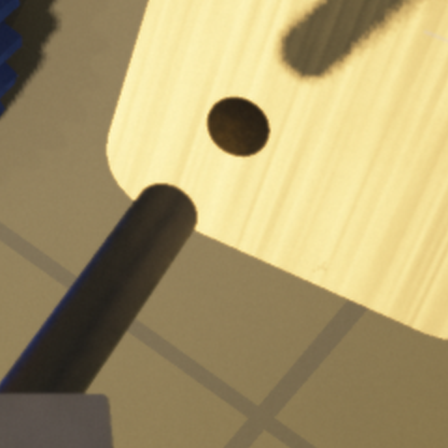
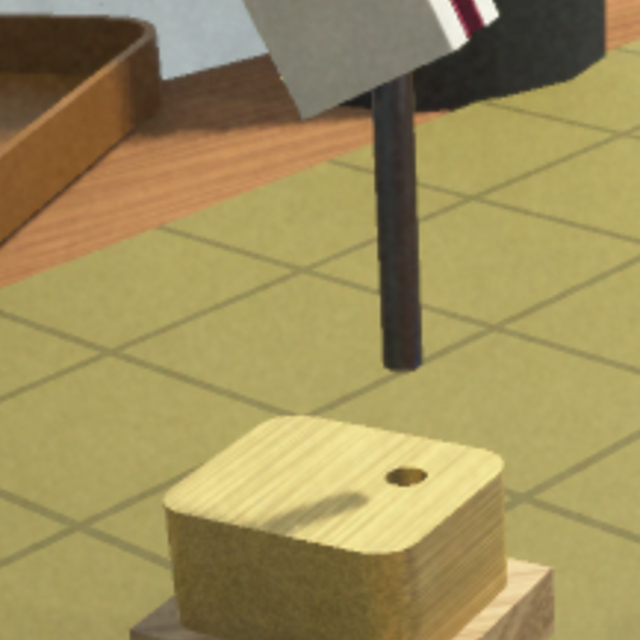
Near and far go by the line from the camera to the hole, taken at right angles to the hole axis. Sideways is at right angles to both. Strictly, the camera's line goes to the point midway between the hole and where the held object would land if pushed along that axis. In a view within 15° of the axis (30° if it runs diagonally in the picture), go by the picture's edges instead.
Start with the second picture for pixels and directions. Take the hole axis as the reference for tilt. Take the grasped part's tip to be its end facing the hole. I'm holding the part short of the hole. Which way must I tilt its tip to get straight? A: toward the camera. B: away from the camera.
B
